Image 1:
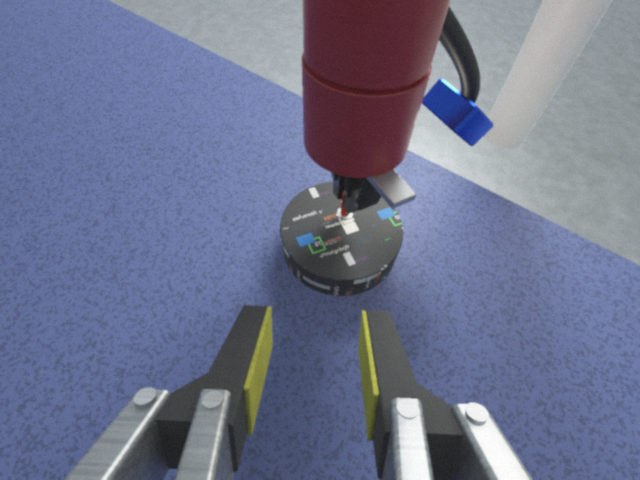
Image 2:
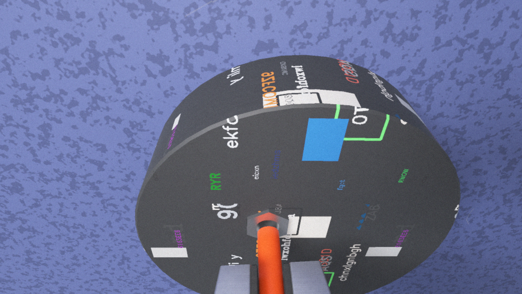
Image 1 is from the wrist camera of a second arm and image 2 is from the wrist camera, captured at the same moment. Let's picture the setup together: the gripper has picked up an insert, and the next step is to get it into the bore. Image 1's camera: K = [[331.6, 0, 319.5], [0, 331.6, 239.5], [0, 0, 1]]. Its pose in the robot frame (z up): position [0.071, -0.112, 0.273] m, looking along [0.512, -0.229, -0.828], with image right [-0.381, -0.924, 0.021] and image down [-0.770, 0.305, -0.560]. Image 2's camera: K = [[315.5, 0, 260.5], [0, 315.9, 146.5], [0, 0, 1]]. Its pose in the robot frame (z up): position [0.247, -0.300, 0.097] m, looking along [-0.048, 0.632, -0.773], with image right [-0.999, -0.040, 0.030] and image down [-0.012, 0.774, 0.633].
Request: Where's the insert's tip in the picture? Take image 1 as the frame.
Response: (344, 212)

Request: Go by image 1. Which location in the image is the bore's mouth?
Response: (344, 213)

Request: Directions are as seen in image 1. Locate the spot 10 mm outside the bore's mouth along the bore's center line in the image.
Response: (345, 206)

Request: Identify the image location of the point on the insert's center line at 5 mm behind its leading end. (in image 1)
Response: (344, 209)

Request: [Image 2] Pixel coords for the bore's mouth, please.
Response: (267, 227)

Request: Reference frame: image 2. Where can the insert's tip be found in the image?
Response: (268, 233)

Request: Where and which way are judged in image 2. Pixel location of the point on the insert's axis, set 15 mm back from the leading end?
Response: (270, 275)

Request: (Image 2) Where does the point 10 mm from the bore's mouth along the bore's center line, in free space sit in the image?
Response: (269, 253)

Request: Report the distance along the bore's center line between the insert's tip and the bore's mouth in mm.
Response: 1.4 mm

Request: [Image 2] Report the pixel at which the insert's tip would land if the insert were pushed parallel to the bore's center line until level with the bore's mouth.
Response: (267, 229)

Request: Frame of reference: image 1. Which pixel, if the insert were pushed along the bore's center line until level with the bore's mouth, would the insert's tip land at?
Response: (343, 213)

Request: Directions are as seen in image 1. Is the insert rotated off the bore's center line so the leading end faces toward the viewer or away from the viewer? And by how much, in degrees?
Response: 0 degrees
